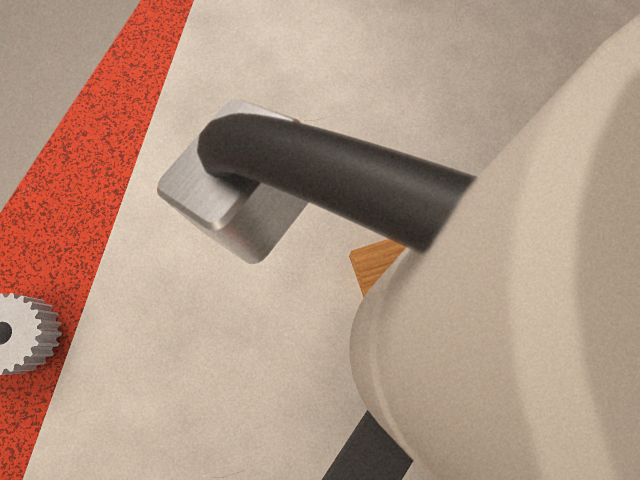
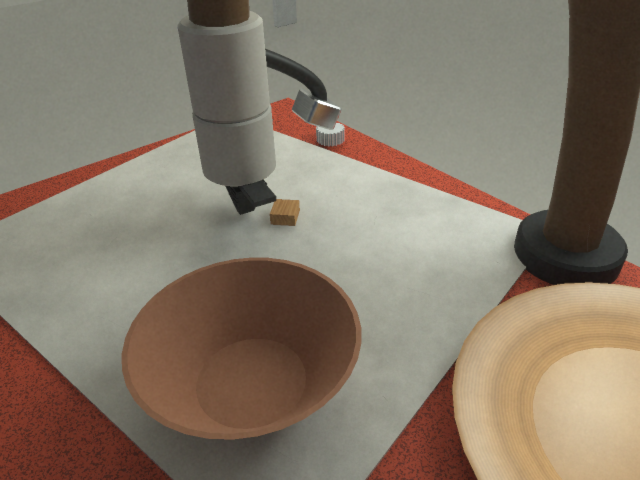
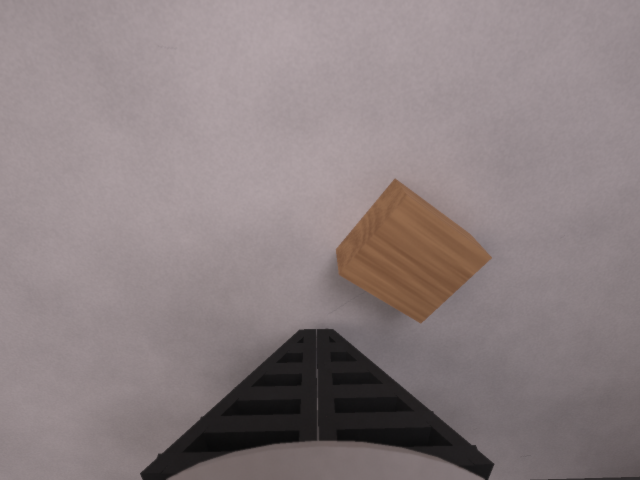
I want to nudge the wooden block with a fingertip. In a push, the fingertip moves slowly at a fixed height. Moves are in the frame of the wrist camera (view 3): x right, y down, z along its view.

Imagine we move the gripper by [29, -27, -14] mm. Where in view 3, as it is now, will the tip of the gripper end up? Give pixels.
[425, 261]

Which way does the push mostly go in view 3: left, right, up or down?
right

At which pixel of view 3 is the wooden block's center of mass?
[408, 253]

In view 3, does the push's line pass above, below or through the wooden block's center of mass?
Below it

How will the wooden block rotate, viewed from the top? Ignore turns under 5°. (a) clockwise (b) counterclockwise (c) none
b

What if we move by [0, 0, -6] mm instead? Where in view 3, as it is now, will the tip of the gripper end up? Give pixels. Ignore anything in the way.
[316, 354]
